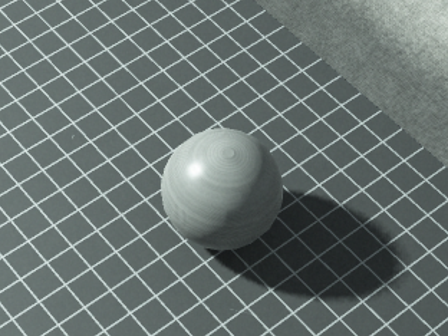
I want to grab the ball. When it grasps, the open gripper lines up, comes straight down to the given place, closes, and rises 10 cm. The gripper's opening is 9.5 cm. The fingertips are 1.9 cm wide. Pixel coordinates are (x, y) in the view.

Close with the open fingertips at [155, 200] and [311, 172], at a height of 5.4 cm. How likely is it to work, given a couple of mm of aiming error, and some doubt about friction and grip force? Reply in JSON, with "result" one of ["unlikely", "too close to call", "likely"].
{"result": "too close to call"}
